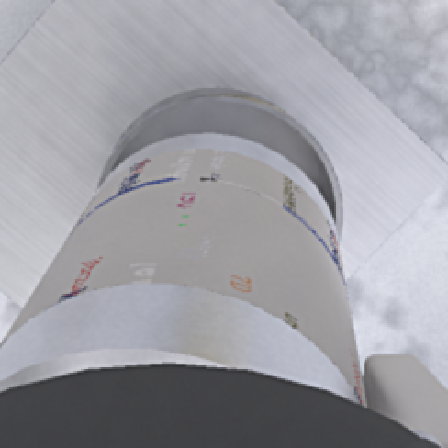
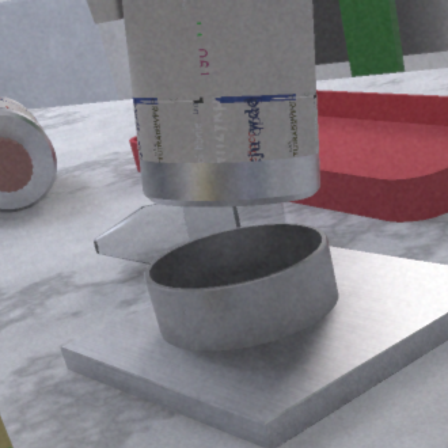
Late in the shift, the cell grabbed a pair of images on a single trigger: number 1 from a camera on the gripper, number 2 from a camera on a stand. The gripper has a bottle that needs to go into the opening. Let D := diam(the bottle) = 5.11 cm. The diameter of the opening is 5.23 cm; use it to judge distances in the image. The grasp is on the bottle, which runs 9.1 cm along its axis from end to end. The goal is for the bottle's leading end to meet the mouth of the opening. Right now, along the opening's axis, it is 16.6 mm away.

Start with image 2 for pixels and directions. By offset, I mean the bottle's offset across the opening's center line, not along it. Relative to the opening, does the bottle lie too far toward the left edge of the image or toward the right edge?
It lies too far toward the right edge.

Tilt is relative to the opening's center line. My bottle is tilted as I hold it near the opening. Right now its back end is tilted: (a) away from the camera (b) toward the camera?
a

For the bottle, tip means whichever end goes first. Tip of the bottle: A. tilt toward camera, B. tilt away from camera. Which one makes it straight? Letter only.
B

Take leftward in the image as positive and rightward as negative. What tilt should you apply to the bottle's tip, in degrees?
-9°

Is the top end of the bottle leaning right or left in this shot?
Right.

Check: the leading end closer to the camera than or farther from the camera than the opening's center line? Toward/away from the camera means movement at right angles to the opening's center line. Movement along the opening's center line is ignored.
Farther

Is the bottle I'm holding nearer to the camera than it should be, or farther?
It's farther than it should be.
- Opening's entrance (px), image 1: [218, 219]
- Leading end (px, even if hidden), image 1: [209, 252]
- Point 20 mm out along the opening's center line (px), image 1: [224, 244]
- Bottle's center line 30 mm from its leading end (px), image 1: [193, 330]
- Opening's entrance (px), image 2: [236, 254]
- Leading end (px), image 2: [233, 195]
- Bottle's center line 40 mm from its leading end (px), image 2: [222, 49]
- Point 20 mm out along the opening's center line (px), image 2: [219, 188]
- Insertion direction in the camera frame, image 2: [0.16, 0.87, 0.47]
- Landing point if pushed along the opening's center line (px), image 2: [246, 249]
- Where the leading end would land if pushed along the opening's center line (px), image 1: [205, 231]
